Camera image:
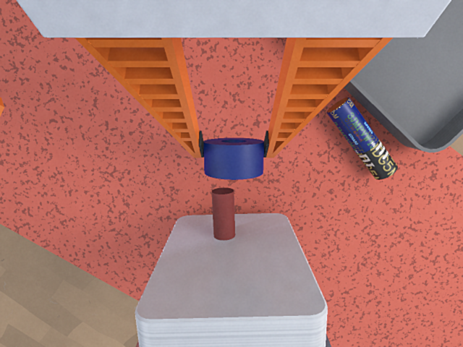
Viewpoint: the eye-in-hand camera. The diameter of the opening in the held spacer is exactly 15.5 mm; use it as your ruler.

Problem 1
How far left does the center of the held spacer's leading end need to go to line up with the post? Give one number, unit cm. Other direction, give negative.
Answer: 0.7
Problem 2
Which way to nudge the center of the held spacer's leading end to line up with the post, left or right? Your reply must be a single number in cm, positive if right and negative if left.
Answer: -0.7
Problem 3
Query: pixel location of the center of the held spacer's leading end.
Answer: (233, 172)
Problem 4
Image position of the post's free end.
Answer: (222, 190)
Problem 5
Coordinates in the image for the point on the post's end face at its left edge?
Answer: (211, 191)
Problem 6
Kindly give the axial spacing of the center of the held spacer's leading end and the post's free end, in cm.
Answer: 1.2 cm
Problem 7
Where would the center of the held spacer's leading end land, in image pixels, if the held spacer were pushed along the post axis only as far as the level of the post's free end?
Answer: (234, 191)
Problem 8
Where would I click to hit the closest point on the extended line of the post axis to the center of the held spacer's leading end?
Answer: (222, 172)
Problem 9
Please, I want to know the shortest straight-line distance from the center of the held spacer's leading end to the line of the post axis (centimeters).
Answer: 0.8 cm
